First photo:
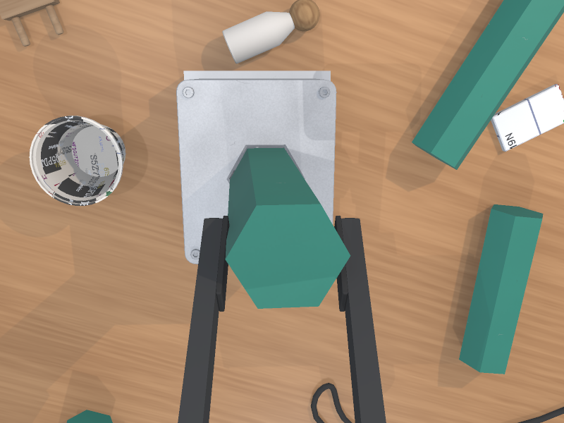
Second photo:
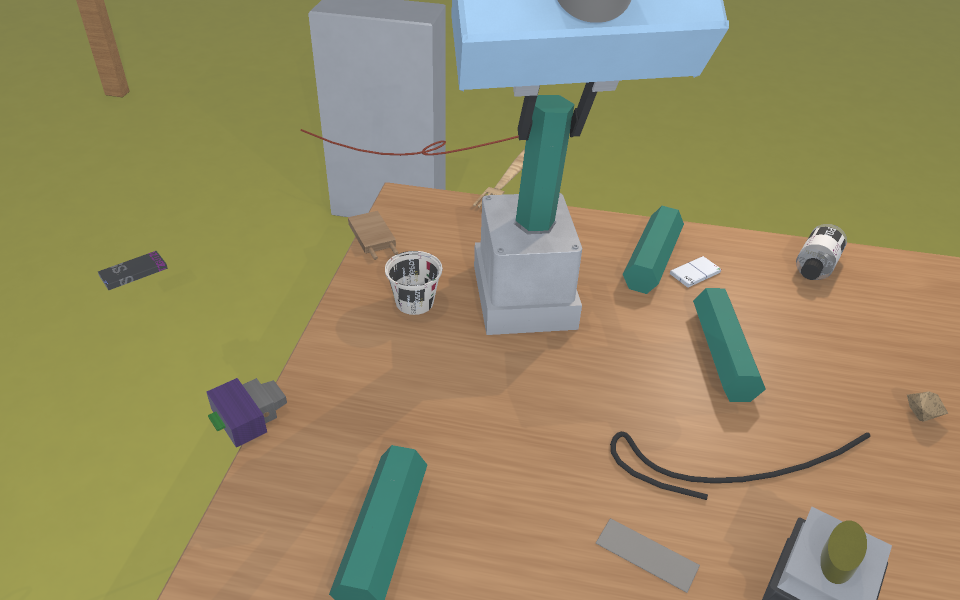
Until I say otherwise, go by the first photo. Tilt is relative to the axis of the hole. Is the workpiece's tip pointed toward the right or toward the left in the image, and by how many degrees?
Toward the left, 3°
